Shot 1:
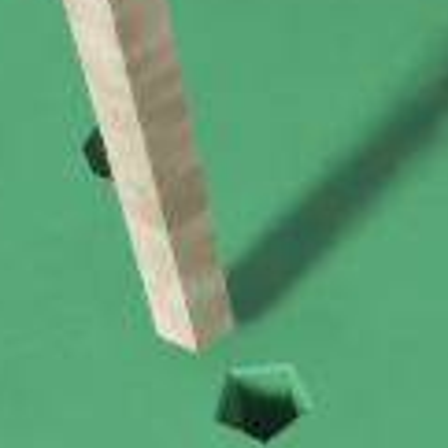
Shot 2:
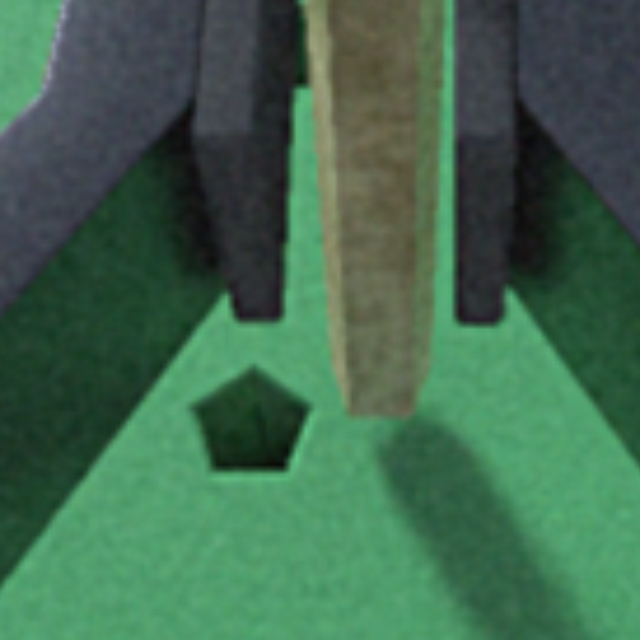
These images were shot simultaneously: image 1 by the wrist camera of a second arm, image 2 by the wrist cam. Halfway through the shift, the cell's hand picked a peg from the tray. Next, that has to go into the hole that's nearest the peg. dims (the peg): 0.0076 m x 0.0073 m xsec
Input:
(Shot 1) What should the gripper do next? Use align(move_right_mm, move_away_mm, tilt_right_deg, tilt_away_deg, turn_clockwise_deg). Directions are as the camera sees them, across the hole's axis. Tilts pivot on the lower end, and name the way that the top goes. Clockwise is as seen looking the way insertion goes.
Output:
align(4.4, -9.4, -1, -1, -1)

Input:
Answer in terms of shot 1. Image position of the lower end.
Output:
[196, 321]

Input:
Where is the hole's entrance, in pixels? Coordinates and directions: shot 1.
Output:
[262, 400]

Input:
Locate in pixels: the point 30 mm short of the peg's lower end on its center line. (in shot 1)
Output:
[137, 84]

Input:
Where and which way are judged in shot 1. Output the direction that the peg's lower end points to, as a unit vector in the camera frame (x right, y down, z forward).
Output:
[0.03, 0.53, 0.85]

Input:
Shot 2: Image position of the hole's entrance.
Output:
[251, 426]

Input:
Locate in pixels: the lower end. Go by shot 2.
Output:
[381, 378]

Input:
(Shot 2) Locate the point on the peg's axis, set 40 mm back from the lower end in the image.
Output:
[376, 104]

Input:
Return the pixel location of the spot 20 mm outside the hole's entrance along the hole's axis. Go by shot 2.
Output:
[225, 311]

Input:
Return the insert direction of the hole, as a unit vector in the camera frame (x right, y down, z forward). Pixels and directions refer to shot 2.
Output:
[0.00, 0.61, 0.79]

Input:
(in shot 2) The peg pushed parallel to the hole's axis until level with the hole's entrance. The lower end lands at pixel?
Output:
[382, 393]

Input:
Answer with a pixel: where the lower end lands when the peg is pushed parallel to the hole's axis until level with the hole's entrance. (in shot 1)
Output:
[201, 339]
